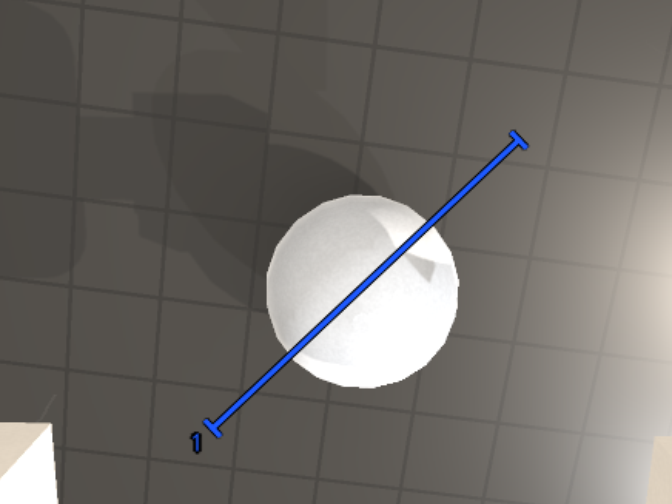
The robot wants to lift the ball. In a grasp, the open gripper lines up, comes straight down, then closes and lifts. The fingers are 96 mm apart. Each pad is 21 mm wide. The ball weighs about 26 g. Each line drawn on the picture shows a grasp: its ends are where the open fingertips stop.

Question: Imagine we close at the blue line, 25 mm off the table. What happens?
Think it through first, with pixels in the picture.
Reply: Open fingertips: (212, 428) and (518, 140)
Way in: clear.
The fingers overlap it by 18 mm from their tips.
Width at the pads: 42 mm
Once gripped, the pads press on it about 10° from head-on.
Weight: about 26 g
Center of mass: (362, 290), 1 mm horizontally from the middle of where it's gripped
The pads can hold that.
Answer: It's held firmly, and lifts cleanly.
